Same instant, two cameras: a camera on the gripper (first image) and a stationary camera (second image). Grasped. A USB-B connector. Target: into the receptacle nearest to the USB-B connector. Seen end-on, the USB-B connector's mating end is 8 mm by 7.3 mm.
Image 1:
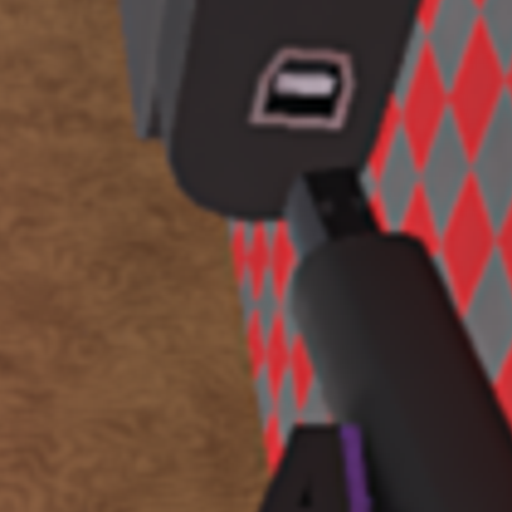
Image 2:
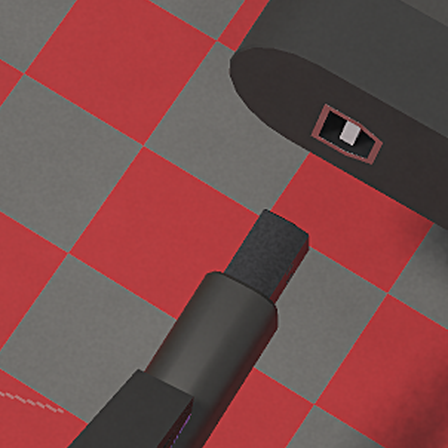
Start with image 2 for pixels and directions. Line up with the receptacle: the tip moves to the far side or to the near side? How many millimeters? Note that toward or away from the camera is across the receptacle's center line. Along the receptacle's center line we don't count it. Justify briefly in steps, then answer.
Image 2: tip at (287, 229), receptacle at (347, 136)
Image 1: tip at (323, 194), receptacle at (305, 88)
Let g be the gap along the axis, d the offset away from image 2's camera, and s the offset to the right in image 2
s ≈ -0.1 mm
In image 2 it looks 15.5 mm out along the axis: 0.89 g + 0.46 d = 15.5
In image 1 it looks -0.9 mm across the axis (right is positive): 0.88 d + 0.47 s = -0.9
Solving: g = 17.9 mm, d = -1.0 mm
So: 1.0 mm to the far side

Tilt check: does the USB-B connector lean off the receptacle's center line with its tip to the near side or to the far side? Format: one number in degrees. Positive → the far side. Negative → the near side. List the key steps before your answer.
Tip at (287, 229)
20 mm back along its center line: (214, 344)
If it were straight, that would be at (217, 339)
The difference has a component of 6.5 px to the far side
At about 2.82 px/mm, that's 6.5 / 2.82 = 2.3 mm
Its back end leans asin(2.3 / 20) = 7° that way, so its tip points to the near side
So: -7

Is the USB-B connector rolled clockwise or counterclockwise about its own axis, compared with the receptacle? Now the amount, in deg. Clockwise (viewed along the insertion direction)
8° counterclockwise
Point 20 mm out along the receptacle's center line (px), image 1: (336, 208)
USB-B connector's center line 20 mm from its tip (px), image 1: (382, 335)
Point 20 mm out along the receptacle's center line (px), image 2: (279, 243)
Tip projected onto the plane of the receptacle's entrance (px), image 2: (349, 133)
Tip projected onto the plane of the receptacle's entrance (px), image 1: (296, 88)

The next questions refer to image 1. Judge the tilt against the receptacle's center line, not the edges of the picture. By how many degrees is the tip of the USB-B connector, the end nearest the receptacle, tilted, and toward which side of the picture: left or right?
6° to the left
